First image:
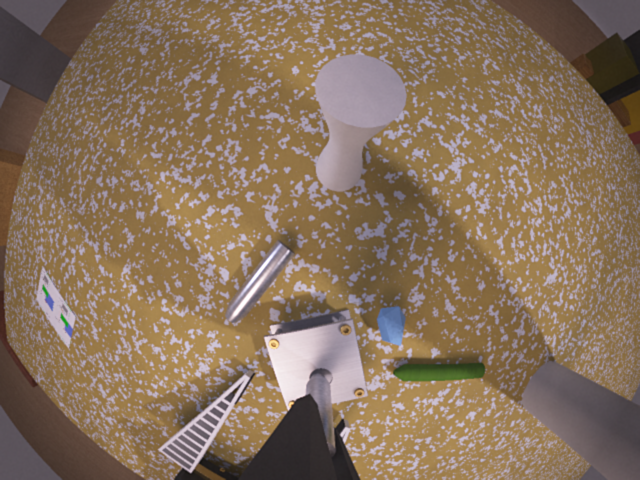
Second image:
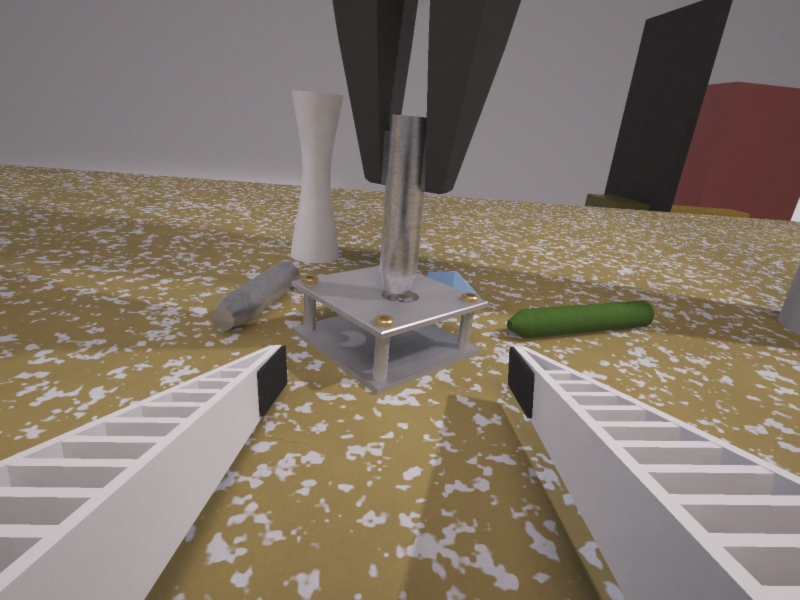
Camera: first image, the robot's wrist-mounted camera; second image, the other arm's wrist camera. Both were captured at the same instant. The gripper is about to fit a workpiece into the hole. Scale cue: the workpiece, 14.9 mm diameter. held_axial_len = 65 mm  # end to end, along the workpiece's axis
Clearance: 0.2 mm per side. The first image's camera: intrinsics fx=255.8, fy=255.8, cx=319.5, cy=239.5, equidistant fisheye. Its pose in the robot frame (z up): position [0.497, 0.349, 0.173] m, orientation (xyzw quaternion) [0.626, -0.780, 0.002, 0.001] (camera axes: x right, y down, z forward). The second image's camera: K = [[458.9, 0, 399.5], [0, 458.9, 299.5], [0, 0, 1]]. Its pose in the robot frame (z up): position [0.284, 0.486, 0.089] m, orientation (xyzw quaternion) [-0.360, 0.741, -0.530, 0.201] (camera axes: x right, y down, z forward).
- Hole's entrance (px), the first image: (320, 378)
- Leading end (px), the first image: (318, 379)
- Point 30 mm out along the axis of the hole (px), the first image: (321, 404)
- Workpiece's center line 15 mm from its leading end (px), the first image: (318, 392)
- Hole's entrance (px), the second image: (400, 295)
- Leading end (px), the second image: (396, 289)
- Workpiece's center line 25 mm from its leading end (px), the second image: (401, 227)
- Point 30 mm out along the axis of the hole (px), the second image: (406, 221)
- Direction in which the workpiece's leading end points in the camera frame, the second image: [-0.08, 0.93, 0.36]
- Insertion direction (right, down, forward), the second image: [-0.08, 0.93, 0.36]
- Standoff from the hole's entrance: 3 mm
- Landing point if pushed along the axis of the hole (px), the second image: (396, 295)
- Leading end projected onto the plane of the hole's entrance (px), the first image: (318, 377)
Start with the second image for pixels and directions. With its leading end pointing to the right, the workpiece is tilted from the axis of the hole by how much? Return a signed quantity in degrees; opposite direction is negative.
0
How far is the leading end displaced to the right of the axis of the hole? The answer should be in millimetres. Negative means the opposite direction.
-2
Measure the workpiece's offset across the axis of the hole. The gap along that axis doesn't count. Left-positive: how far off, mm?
2 mm
